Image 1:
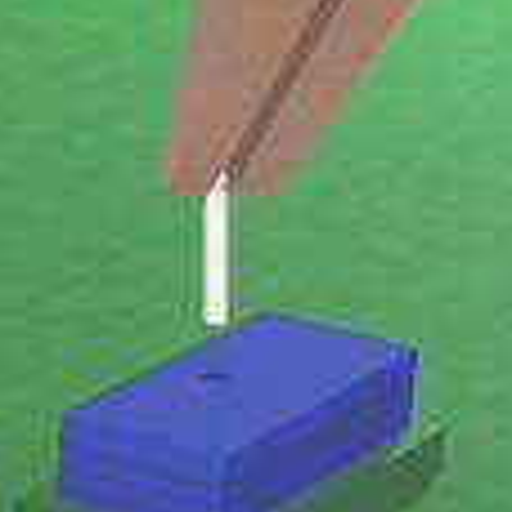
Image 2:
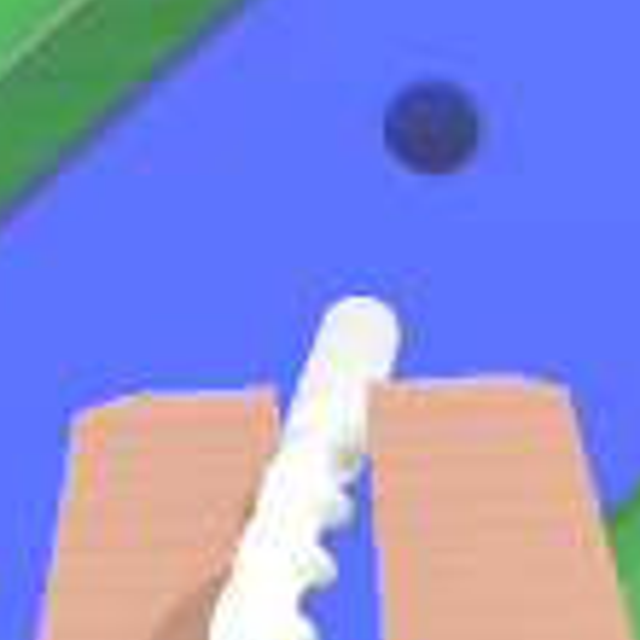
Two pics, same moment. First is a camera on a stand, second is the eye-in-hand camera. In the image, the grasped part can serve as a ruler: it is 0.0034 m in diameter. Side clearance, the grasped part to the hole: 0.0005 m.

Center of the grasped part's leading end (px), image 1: (215, 322)
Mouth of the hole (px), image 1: (215, 375)
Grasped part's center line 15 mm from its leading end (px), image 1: (216, 231)
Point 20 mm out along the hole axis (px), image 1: (226, 256)
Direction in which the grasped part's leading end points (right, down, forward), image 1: [-0.04, 0.92, 0.40]
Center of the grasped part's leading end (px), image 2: (360, 332)
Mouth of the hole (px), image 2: (431, 131)
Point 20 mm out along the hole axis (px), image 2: (449, 201)
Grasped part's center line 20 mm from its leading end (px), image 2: (327, 433)
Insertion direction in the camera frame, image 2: [-0.09, -0.15, 0.98]
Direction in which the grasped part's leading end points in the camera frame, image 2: [-0.01, -0.15, 0.99]
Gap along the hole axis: 11.6 mm
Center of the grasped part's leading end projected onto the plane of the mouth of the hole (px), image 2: (355, 284)
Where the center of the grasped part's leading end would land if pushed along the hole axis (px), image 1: (209, 391)
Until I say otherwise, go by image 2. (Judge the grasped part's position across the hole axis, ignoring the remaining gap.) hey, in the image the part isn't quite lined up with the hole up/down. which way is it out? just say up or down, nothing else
down
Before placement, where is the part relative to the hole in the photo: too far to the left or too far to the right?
It's too far to the left.
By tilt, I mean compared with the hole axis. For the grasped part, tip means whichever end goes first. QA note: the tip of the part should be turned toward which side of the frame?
Left
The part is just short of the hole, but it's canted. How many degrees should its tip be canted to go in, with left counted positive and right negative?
+5°
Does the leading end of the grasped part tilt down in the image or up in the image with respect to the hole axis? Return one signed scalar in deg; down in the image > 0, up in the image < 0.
0
